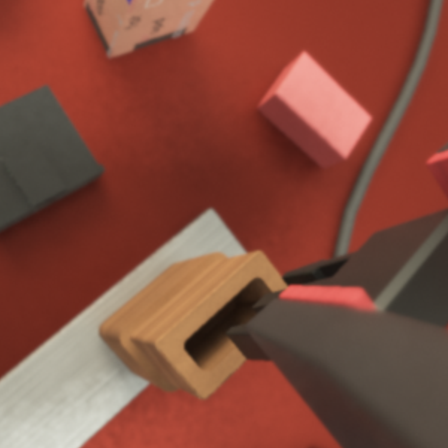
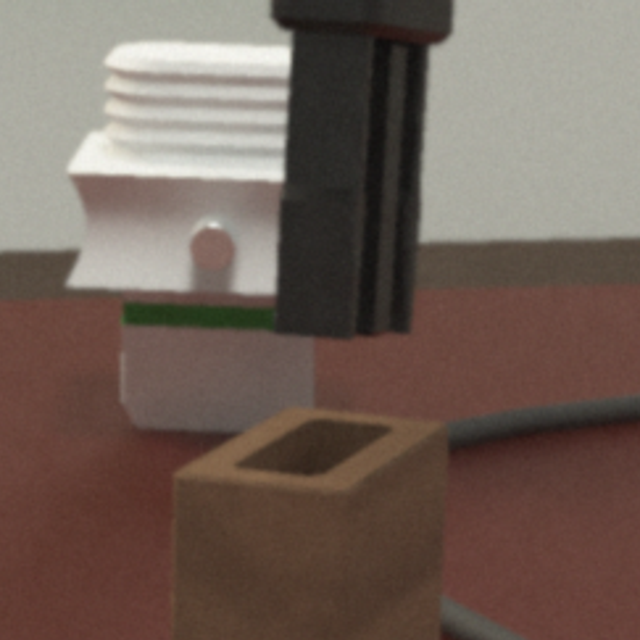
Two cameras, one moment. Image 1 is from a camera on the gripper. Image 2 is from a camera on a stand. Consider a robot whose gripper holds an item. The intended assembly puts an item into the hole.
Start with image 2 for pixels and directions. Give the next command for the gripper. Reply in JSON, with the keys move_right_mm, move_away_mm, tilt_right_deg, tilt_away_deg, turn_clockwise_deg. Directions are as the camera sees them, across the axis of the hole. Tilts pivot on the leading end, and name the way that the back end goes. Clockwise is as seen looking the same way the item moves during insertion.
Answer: {"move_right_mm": -2.1, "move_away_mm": -3.4, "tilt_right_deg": -2, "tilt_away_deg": -8, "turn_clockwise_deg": 0}
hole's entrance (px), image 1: [232, 323]
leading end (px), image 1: [268, 314]
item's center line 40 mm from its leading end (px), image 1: [430, 284]
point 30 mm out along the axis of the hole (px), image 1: [305, 329]
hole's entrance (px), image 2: [315, 446]
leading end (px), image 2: [344, 334]
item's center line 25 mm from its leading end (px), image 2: [362, 30]
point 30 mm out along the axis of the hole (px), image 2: [326, 84]
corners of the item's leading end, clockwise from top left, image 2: [272, 334], [340, 328], [412, 334], [347, 340]
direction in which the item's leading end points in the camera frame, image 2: [-0.07, 0.98, 0.17]
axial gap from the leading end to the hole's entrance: 0.0089 m
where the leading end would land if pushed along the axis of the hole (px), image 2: [340, 438]
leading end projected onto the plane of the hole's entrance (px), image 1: [249, 314]

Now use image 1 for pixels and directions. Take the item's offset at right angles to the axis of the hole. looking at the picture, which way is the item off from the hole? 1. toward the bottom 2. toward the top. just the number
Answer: 2

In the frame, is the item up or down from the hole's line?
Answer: It's up from the line in the frame.
